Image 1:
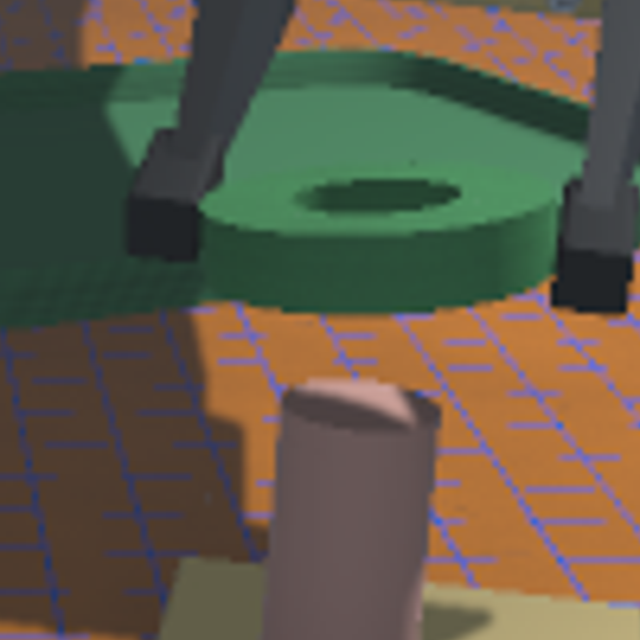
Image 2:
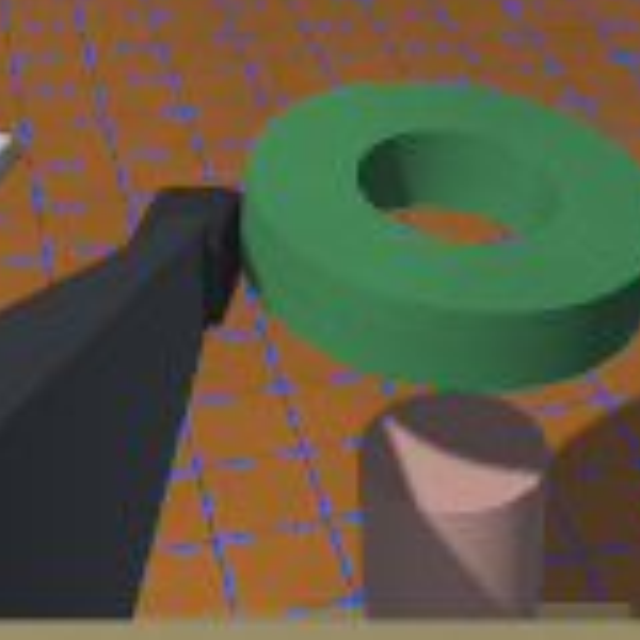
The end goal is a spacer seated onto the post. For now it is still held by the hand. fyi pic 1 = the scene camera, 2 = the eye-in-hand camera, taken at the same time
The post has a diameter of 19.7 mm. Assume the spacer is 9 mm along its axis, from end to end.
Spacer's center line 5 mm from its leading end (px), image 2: (451, 220)
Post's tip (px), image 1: (360, 405)
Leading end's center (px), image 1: (378, 273)
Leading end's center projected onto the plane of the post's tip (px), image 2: (441, 408)
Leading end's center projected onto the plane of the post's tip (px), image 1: (364, 423)
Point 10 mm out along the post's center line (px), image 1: (367, 327)
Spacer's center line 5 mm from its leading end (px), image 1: (377, 232)
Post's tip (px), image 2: (453, 448)
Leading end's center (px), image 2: (444, 261)
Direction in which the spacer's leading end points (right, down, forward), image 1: [0.06, 0.97, 0.23]

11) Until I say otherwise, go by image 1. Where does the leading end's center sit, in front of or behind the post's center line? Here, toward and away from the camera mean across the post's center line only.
In front

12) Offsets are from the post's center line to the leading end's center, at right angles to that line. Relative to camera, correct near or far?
Far

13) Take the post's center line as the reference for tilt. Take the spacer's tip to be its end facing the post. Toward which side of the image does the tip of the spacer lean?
Right
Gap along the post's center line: 18.7 mm
